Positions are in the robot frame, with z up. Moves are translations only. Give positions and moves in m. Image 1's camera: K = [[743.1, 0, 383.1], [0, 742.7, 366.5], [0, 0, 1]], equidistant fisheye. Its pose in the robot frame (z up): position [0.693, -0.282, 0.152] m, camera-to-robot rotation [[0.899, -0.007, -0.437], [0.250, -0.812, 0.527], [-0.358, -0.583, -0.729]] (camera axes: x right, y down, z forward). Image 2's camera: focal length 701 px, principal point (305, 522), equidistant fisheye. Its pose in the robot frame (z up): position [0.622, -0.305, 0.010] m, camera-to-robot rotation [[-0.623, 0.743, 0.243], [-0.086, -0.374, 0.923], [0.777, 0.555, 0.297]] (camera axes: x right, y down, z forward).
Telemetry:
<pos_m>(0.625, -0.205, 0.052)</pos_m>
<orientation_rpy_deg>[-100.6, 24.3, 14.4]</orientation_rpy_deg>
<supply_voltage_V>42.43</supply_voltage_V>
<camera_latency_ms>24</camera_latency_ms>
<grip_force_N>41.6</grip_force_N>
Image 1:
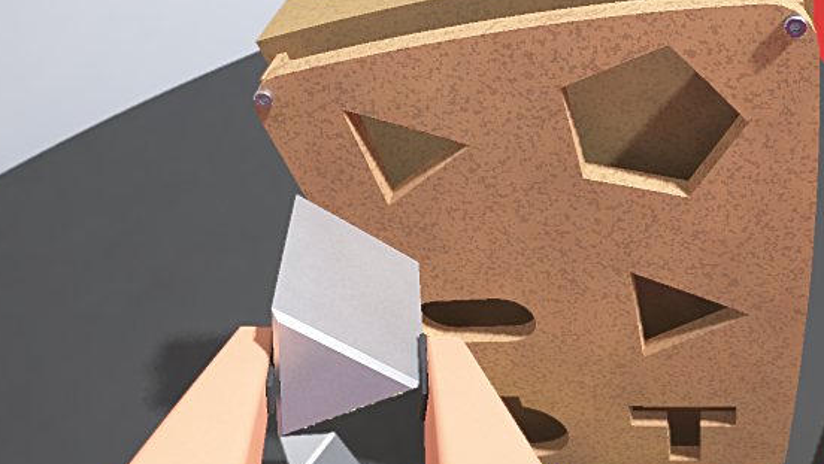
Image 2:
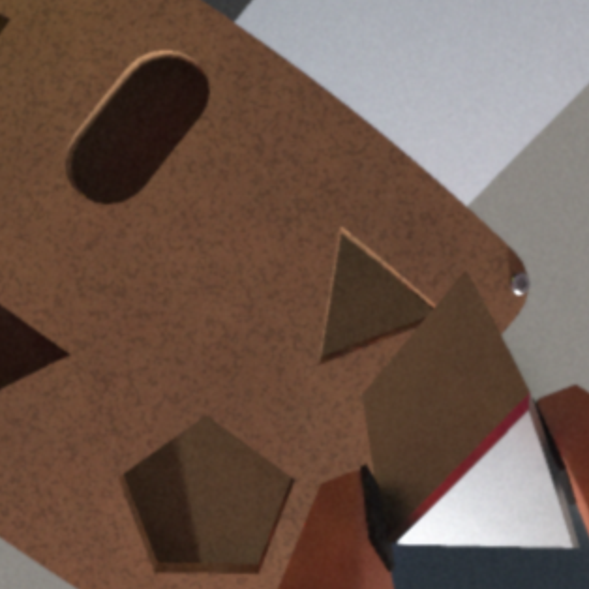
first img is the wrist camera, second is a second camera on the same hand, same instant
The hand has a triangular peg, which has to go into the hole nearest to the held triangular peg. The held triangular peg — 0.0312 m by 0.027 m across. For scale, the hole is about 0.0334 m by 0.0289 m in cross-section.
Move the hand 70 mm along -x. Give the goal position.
(0.555, -0.205, 0.052)
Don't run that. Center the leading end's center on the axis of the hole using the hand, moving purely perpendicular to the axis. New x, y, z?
(0.624, -0.205, 0.043)
